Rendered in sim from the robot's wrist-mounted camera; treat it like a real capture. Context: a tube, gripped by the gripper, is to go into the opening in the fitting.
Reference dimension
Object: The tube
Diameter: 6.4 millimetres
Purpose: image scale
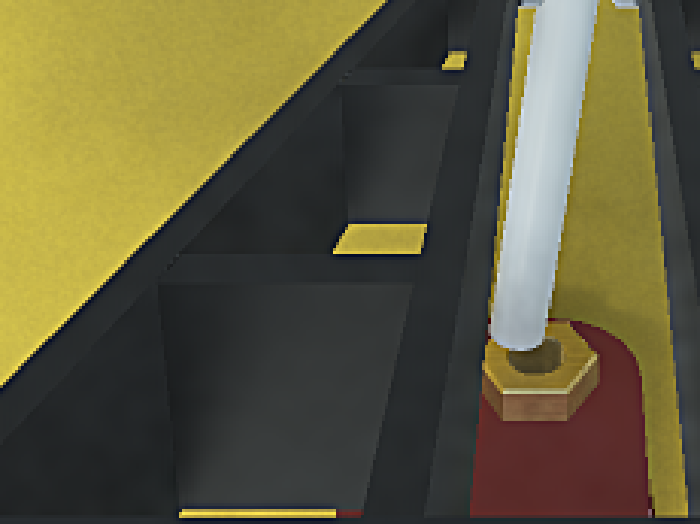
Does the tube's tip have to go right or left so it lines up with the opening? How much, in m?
right, 0.0022 m
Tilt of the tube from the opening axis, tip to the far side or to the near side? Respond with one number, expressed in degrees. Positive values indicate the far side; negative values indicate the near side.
0.5
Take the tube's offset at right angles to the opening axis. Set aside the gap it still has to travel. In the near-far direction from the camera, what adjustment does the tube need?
Move it farther from the camera.
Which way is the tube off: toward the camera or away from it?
Toward the camera, 3.3 mm.
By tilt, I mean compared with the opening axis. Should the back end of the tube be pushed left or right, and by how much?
Left, 8.2°
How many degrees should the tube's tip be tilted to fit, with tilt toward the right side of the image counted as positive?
8.2°
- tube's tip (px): (517, 332)
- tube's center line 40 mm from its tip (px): (566, 11)
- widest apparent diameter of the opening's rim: 56 px
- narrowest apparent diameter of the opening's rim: 37 px
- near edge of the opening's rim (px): (536, 373)
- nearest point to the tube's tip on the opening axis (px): (535, 313)
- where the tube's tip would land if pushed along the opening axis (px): (517, 373)
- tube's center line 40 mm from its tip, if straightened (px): (512, 7)
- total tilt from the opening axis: 8.2°
